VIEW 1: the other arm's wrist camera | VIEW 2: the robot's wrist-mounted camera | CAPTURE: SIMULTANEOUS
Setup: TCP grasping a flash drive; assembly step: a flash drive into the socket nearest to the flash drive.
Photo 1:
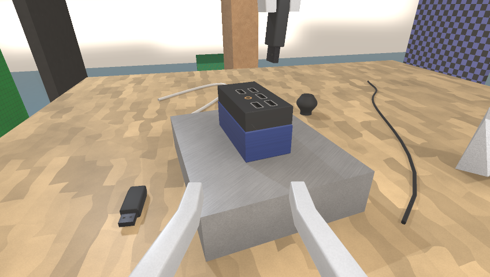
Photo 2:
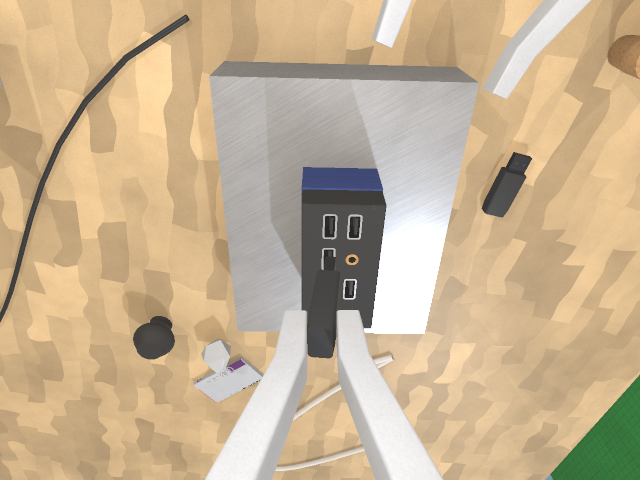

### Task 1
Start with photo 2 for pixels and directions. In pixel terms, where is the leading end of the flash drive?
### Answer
[330, 267]
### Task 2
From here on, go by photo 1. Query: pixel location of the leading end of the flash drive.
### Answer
[272, 61]
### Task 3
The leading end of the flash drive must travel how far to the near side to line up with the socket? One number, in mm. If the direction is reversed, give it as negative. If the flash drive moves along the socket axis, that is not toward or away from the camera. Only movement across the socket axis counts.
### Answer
0.7
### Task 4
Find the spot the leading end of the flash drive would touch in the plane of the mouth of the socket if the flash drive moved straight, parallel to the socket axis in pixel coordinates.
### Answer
[270, 102]
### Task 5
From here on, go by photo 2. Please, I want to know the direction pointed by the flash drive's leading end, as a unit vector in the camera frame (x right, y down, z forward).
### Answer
[0.10, -0.54, 0.84]
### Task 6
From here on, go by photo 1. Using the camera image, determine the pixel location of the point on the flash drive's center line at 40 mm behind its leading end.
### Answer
[279, 4]
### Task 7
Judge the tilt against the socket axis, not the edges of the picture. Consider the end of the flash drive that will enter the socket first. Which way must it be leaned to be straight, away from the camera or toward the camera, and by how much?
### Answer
Away from the camera, 3°
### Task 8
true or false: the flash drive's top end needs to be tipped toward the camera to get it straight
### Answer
true
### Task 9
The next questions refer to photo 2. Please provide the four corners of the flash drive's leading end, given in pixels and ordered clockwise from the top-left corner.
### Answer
[325, 255], [336, 256], [335, 278], [325, 278]
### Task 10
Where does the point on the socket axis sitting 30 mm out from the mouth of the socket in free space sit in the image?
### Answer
[331, 261]
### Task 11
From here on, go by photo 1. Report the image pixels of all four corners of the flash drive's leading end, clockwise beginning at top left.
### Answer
[266, 60], [271, 60], [278, 63], [273, 63]
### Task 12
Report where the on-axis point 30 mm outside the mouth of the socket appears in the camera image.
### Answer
[271, 66]
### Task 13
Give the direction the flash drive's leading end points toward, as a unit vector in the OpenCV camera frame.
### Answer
[-0.09, 0.90, 0.42]
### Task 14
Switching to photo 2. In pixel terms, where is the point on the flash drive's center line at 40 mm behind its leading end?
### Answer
[321, 333]
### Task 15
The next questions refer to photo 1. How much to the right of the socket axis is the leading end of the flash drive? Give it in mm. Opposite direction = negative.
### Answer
0.1
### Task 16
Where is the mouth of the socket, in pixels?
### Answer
[270, 103]
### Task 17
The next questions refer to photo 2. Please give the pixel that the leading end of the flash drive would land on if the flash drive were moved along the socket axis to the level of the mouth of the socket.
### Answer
[329, 227]
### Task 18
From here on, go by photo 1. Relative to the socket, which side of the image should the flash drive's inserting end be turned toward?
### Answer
Right
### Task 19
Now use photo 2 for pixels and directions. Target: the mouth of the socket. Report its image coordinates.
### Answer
[329, 226]
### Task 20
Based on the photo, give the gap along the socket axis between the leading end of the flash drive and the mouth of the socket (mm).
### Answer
33.5 mm
